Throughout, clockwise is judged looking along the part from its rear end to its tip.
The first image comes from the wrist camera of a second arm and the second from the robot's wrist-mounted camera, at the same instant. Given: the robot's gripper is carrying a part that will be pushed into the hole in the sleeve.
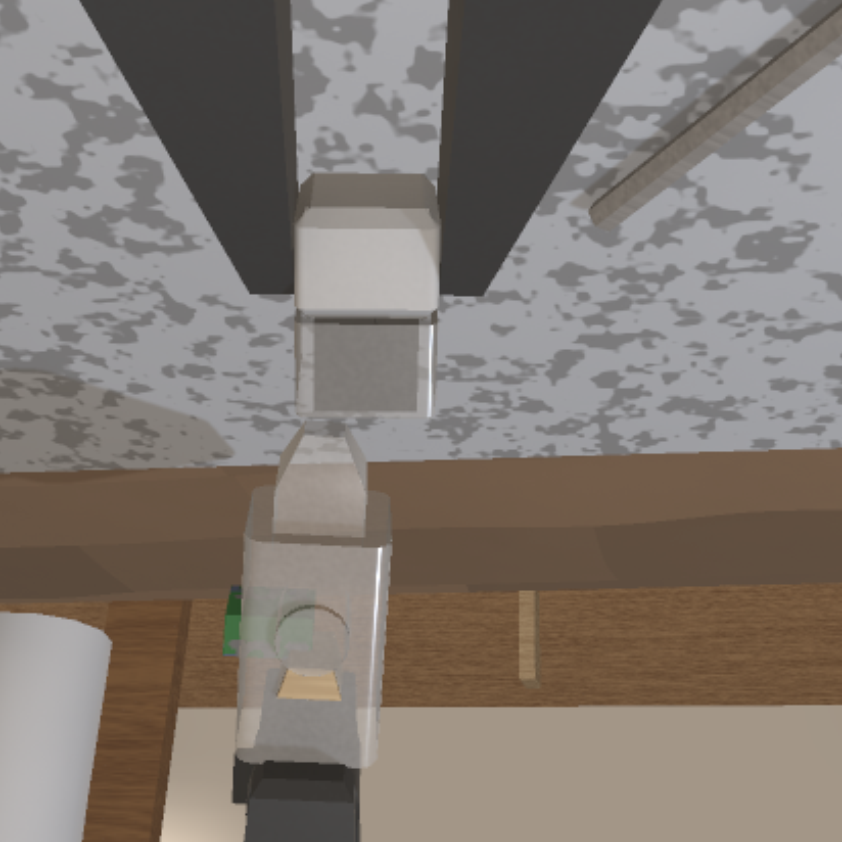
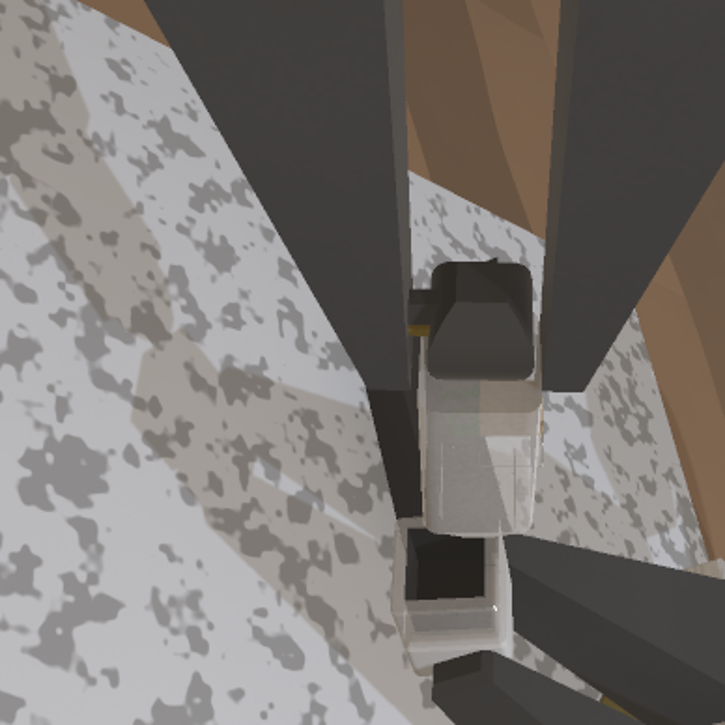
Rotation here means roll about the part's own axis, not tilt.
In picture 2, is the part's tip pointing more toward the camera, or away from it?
away
